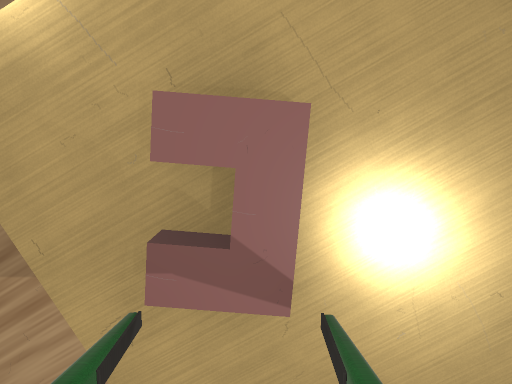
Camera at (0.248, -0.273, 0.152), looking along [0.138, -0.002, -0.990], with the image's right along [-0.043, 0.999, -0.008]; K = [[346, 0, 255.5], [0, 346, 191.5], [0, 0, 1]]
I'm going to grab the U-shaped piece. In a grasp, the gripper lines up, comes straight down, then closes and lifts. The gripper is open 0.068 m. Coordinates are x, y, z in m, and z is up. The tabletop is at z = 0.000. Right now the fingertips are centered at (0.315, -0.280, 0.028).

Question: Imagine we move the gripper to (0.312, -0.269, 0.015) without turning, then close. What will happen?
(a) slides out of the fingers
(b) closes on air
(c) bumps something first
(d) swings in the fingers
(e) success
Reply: c
